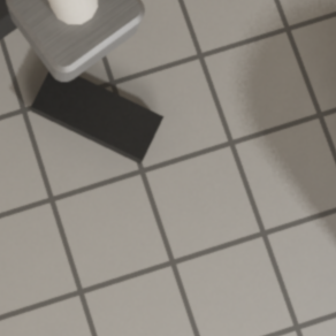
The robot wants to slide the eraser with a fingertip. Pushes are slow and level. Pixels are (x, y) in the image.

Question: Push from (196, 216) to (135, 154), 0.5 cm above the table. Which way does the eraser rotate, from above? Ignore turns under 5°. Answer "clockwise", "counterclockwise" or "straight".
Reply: straight
